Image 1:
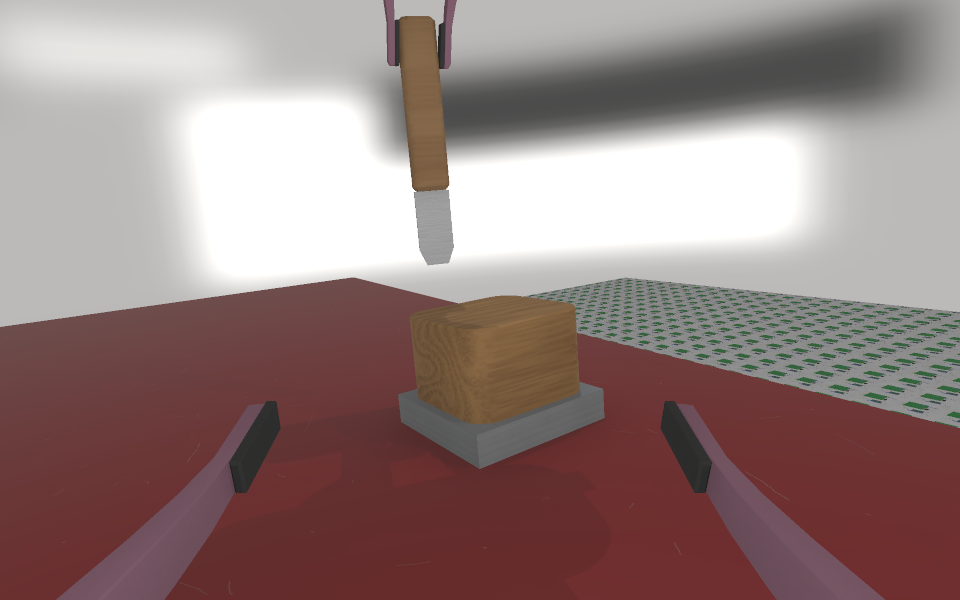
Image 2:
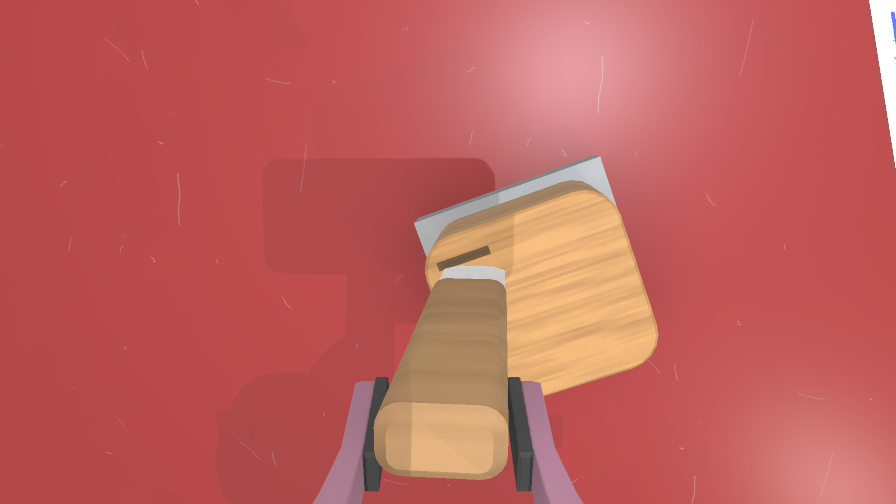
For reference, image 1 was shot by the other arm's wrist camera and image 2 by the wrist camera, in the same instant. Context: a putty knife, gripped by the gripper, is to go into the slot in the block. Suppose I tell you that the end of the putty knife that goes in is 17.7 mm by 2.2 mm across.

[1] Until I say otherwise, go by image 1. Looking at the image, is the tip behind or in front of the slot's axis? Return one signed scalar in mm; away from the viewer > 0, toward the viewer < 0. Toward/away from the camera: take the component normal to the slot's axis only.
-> 3
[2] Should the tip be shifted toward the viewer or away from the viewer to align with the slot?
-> Toward
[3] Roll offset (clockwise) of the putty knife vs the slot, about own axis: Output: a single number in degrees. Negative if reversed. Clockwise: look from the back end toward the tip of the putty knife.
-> 21
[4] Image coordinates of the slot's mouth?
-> (433, 311)
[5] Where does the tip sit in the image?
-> (438, 264)
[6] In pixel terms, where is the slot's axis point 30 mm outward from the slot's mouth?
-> (428, 253)
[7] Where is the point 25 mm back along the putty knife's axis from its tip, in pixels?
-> (433, 215)
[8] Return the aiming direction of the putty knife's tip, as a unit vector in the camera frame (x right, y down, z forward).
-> [0.08, 0.98, 0.17]
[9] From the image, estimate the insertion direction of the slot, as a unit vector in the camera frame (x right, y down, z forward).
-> [0.08, 0.98, 0.17]
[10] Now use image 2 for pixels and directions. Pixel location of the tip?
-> (475, 267)
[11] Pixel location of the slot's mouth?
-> (463, 258)
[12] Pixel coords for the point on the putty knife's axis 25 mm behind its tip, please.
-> (471, 286)
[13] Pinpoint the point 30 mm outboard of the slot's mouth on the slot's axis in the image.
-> (457, 277)
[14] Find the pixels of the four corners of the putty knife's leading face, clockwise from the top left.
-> (457, 265), (493, 266), (493, 269), (457, 269)
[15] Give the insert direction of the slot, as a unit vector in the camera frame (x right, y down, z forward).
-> [0.08, -0.18, 0.98]
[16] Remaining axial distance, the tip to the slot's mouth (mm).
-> 24 mm
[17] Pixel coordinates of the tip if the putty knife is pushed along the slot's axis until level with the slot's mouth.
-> (478, 253)
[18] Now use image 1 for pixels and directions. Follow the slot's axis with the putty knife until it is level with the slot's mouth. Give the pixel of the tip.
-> (442, 309)
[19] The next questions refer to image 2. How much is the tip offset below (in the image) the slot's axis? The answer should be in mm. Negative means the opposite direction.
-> -2
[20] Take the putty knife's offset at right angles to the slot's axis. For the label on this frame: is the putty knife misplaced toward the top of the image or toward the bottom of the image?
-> Top
